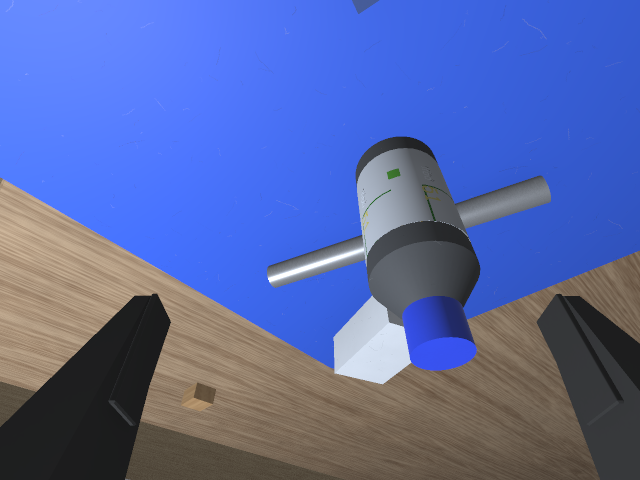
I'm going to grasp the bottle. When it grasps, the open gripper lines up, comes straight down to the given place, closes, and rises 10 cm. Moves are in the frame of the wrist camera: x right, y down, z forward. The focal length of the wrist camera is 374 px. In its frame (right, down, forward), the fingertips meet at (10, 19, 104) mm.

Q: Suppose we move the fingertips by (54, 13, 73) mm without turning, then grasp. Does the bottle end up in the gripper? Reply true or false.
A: true

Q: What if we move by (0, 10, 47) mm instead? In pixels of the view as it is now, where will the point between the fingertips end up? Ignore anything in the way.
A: (344, 310)

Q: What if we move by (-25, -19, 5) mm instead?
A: (267, 239)

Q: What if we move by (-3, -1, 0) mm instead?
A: (344, 304)

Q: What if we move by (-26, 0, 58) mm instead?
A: (283, 283)

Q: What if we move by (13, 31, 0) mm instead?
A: (403, 420)

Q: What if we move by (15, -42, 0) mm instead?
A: (408, 157)

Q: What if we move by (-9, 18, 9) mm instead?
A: (324, 363)

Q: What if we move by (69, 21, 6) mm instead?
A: (588, 375)
